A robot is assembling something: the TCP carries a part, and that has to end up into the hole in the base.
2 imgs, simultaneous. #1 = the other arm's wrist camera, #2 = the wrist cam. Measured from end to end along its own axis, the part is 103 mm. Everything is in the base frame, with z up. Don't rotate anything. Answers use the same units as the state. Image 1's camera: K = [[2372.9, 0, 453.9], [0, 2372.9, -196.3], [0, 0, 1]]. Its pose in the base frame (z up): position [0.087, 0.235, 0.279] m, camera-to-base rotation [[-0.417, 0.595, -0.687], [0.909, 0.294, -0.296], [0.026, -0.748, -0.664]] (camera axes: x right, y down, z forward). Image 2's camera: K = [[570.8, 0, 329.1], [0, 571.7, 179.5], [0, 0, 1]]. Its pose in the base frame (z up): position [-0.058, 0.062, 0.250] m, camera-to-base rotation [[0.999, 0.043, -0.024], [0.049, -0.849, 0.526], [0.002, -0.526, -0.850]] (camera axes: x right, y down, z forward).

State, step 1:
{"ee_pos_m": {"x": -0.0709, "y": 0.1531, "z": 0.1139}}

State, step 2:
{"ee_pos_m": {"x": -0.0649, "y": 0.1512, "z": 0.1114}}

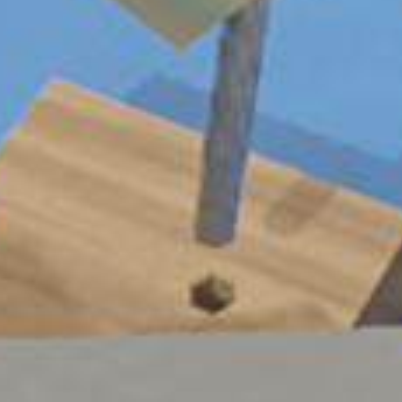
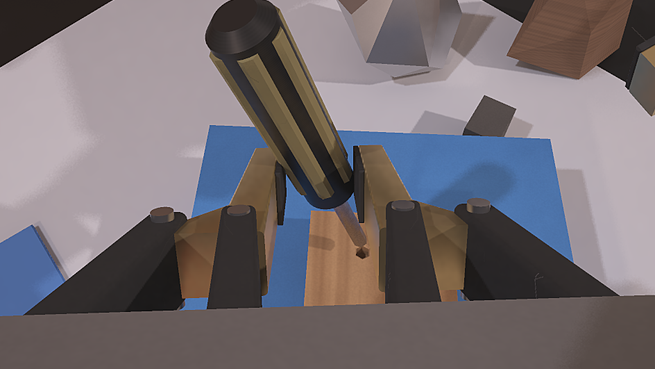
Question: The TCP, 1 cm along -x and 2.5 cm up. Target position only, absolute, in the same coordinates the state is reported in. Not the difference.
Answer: {"x": -0.0749, "y": 0.1512, "z": 0.1364}
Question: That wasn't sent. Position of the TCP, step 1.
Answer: {"x": -0.0709, "y": 0.1531, "z": 0.1139}
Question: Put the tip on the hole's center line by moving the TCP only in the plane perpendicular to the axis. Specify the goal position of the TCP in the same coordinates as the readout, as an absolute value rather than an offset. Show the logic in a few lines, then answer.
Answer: Now at {"x": -0.0649, "y": 0.1512, "z": 0.1114}
Move by {"x": 0.0010, "y": 0.0002, "z": 0.0000}
x: -0.0649 + 0.0010 = -0.0639
y: 0.1512 + 0.0002 = 0.1514
z: 0.1114 + 0.0000 = 0.1114
So: {"x": -0.0639, "y": 0.1514, "z": 0.1114}
